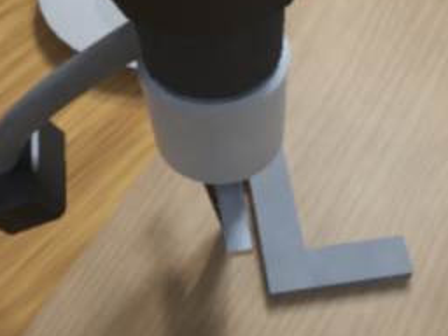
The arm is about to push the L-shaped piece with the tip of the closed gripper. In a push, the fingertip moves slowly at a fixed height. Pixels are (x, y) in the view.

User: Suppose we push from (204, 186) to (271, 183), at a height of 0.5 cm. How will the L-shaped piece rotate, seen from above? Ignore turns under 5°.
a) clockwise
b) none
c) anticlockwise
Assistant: a
